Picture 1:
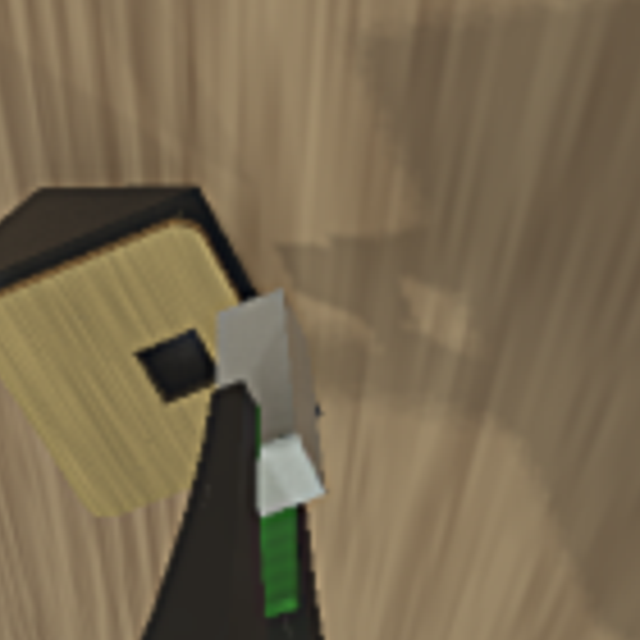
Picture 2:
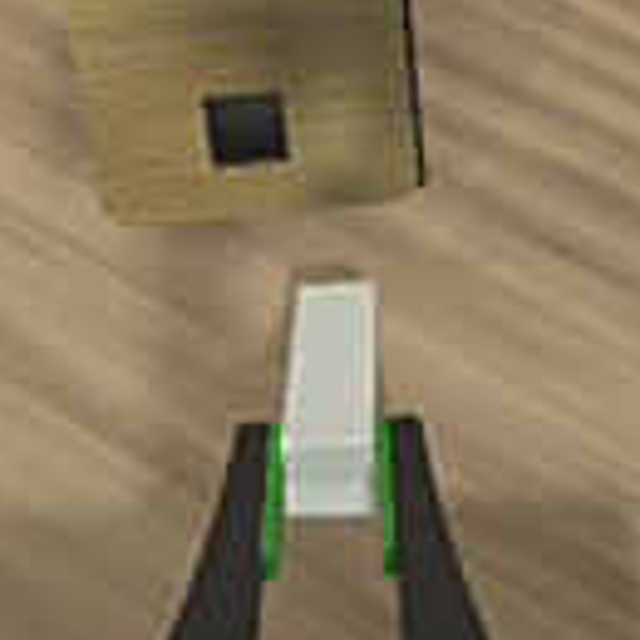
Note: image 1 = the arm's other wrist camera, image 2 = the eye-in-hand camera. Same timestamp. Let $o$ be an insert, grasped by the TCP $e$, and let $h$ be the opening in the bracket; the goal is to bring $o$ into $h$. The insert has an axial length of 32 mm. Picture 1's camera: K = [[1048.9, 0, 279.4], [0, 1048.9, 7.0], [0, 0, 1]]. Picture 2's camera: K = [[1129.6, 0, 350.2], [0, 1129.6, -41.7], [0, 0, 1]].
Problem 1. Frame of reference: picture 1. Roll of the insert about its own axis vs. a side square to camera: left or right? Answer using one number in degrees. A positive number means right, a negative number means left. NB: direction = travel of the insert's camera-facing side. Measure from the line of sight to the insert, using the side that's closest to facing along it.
-19

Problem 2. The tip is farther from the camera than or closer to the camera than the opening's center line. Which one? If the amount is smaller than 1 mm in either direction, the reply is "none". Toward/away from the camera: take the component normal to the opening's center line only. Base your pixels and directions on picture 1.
closer

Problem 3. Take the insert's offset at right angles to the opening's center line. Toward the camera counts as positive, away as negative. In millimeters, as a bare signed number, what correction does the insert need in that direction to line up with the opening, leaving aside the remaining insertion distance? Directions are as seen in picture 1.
-22
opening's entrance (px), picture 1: (179, 366)
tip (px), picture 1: (263, 326)
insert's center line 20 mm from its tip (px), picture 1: (268, 412)
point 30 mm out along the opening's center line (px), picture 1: (162, 488)
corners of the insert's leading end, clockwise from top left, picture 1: (217, 311), (282, 287), (308, 341), (244, 364)
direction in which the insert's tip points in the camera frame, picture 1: [-0.05, -0.33, 0.94]
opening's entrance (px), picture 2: (246, 130)
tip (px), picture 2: (338, 314)
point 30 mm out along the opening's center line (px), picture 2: (228, 227)
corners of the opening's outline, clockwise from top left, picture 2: (201, 97), (281, 90), (290, 162), (212, 169)
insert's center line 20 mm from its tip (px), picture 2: (333, 408)
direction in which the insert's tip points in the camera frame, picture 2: [0.03, -0.32, 0.95]
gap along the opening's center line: 18 mm
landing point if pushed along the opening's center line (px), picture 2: (338, 250)
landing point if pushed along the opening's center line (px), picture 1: (264, 266)
